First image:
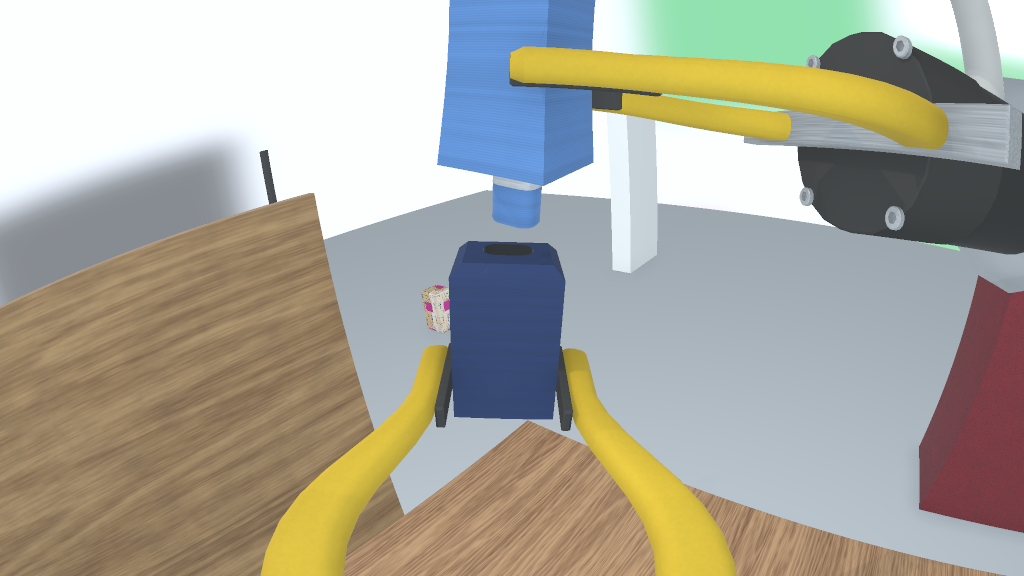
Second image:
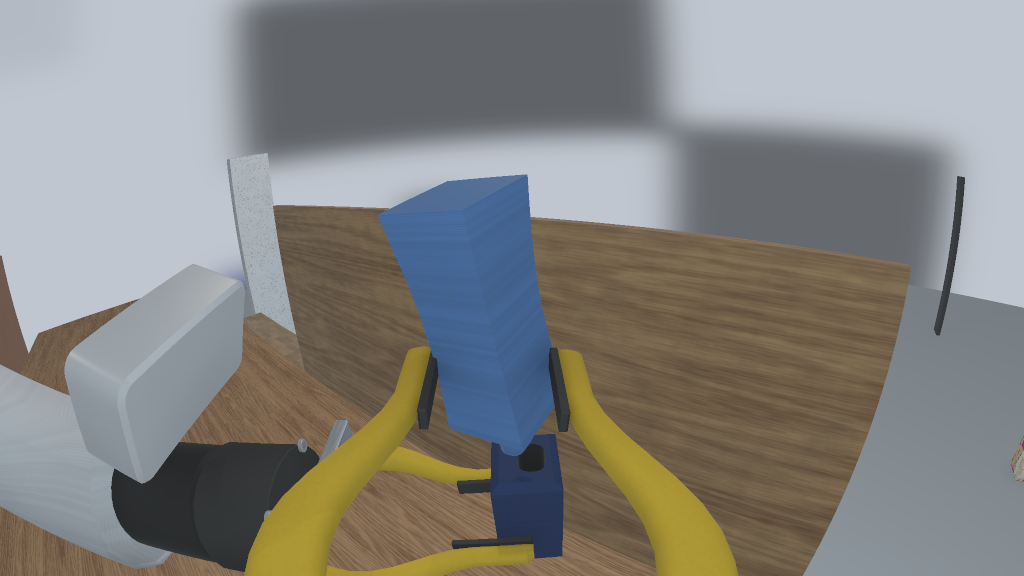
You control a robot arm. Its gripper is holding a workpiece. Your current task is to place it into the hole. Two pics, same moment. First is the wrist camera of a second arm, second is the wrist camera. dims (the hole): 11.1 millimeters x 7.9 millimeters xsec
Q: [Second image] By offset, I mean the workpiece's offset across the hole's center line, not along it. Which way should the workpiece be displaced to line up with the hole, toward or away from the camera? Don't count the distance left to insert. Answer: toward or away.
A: away
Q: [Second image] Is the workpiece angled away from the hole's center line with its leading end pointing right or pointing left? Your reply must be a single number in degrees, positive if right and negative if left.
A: 7
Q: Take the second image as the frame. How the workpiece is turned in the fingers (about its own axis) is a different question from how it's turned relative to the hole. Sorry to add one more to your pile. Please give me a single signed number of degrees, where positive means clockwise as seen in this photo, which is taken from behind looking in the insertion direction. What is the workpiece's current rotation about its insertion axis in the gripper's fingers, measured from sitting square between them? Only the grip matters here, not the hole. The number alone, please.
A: 32
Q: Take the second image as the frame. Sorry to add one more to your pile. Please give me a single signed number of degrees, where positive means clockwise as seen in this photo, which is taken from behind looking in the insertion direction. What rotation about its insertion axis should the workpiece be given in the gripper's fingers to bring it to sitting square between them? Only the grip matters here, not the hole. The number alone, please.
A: -32
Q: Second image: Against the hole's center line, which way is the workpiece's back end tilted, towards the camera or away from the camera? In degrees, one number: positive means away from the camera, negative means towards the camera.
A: 0
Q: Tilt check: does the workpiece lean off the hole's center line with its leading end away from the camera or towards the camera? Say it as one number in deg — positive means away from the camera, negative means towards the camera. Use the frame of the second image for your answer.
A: 0
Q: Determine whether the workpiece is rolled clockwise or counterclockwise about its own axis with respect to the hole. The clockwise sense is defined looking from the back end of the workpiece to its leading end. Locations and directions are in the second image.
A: clockwise
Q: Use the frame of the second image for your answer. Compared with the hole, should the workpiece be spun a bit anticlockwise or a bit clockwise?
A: anticlockwise
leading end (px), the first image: [515, 220]
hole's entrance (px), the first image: [508, 249]
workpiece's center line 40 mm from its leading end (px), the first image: [523, 23]
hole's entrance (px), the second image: [531, 457]
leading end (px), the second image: [517, 443]
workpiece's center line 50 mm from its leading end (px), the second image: [474, 278]
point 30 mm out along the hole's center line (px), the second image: [526, 373]
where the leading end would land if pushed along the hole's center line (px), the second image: [519, 461]
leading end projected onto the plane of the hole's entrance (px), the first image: [514, 254]
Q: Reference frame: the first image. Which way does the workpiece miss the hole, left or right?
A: right
